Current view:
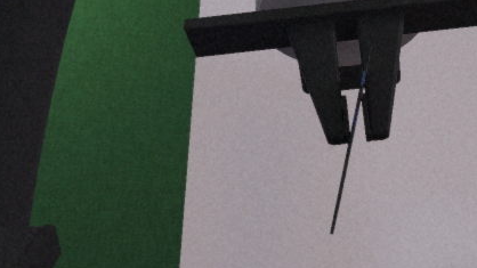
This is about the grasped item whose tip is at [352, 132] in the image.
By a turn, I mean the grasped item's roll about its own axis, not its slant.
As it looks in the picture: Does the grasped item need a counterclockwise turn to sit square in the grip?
yes
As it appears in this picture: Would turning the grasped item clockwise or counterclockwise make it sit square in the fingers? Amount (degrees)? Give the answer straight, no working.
counterclockwise, 18°
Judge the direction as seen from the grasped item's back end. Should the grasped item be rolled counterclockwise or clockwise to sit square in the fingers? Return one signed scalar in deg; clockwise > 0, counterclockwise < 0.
18
